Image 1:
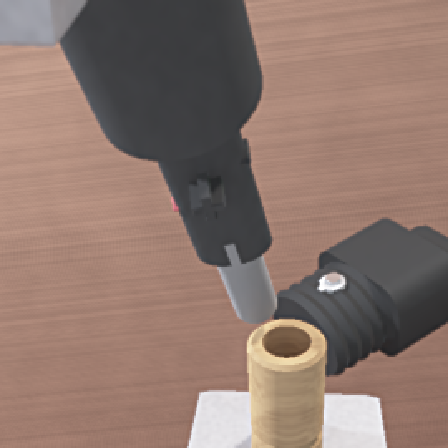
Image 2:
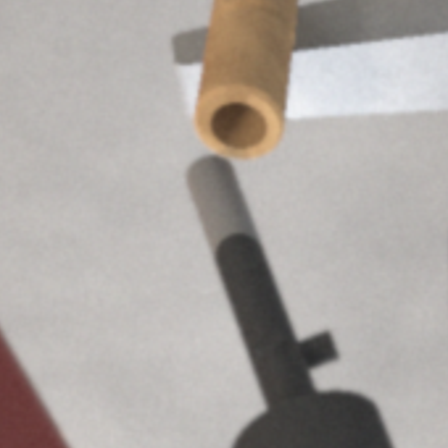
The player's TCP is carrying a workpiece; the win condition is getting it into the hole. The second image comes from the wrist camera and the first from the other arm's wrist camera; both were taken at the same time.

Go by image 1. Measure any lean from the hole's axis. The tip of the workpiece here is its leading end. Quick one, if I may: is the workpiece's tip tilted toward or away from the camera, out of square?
Away
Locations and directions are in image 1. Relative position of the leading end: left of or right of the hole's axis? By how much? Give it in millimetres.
Left, 3 mm
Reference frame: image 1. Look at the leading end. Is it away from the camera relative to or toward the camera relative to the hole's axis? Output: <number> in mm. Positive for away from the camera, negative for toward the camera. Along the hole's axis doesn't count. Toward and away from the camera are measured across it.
3
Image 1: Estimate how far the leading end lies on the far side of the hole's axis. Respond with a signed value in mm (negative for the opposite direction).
3
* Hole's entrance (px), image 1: [286, 341]
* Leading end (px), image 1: [256, 305]
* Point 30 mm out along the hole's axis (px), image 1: [286, 20]
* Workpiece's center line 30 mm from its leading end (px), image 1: [168, 66]
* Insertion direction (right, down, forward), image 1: [0.02, 0.72, 0.69]
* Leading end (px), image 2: [208, 172]
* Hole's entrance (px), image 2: [238, 126]
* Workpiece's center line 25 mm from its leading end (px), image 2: [296, 412]
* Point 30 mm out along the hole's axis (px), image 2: [200, 402]
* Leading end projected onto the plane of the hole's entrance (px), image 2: [211, 156]
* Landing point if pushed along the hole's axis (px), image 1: [257, 322]
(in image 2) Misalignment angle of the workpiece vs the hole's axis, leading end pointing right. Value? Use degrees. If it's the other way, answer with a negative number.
-21
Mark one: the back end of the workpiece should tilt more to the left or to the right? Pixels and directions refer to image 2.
left
